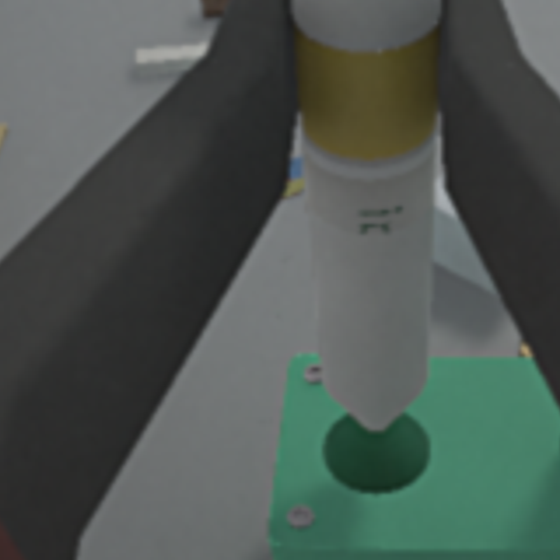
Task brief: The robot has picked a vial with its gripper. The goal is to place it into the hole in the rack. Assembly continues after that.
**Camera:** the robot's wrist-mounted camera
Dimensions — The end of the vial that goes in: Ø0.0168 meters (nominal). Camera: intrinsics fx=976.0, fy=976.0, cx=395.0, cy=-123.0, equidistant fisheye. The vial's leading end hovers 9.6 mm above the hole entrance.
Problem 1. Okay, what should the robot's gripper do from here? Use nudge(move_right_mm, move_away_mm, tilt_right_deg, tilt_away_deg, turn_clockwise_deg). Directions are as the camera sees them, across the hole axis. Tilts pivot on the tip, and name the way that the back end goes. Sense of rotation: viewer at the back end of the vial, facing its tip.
nudge(0.0, 0.0, 0, 0, 0)
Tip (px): (376, 421)
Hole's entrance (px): (376, 449)
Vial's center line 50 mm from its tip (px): (371, 219)
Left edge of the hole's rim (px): (322, 449)
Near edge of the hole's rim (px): (378, 494)
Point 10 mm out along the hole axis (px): (376, 419)
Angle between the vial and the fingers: 90°
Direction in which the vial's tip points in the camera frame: [0.00, 0.90, 0.43]
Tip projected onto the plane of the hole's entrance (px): (376, 449)
